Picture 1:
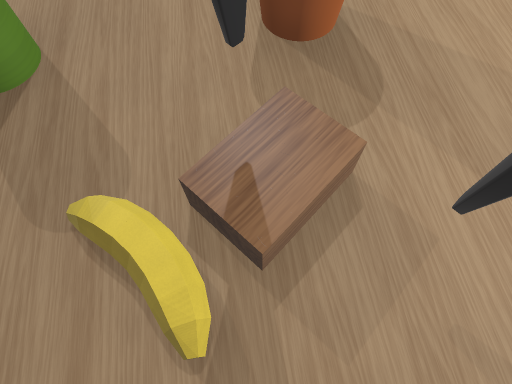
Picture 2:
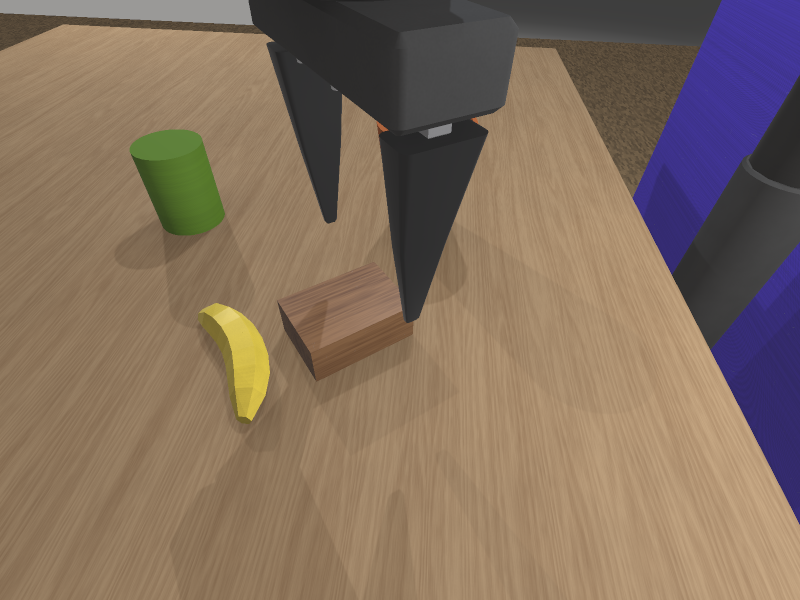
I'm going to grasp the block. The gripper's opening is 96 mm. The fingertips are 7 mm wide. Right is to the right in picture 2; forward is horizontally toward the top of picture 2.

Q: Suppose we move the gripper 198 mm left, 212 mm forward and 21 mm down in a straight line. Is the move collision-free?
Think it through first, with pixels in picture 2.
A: Path of the gripper's tip: (366, 265) to (169, 132)
Height above the table: 73 mm to 52 mm
After 246 mm, a finger hits the cylinder at (189, 152).
Answer: No.
